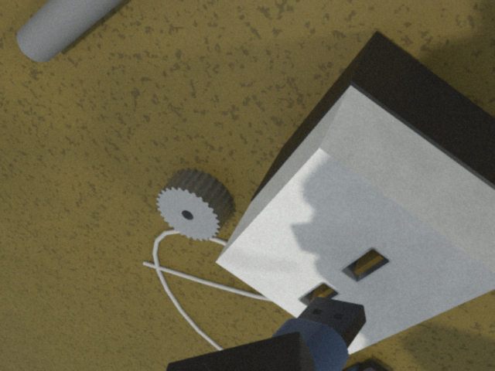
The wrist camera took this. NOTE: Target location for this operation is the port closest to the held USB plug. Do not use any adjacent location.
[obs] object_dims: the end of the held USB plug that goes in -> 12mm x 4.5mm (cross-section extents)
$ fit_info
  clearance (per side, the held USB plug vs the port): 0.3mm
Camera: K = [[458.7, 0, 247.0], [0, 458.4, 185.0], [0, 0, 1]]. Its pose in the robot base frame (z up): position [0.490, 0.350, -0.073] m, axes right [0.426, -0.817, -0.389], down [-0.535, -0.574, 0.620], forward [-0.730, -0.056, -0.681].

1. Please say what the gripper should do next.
Tilt the held USB plug's back end 14 degrees right and 12 degrees away from the camera, pivoting on its tip. Twist it 39 degrees counterclockwise, as seen from its back end. Move the held USB plug 2 mm right and 5 mm towards the camera. Then slide it straight in.
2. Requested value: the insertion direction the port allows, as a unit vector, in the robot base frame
[0.00, 0.00, -1.00]
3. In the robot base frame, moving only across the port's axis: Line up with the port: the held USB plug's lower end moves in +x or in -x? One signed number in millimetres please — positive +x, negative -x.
5
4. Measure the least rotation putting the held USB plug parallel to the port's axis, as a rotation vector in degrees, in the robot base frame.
[18, -5, 0]
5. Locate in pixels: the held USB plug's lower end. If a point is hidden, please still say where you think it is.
(340,308)
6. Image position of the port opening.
(364,265)
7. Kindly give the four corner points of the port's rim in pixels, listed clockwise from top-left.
(340,270), (372,248), (390,260), (357,282)
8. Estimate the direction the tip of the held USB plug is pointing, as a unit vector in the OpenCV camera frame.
[0.59, -0.37, 0.72]
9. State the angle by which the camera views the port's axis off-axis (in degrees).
50 degrees
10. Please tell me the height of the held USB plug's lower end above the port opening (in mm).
10 mm
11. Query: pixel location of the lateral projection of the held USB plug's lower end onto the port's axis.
(354,300)
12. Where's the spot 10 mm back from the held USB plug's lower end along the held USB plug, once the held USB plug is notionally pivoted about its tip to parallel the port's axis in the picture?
(329,345)
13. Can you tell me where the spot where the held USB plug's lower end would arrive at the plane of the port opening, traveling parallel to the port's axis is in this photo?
(351,274)
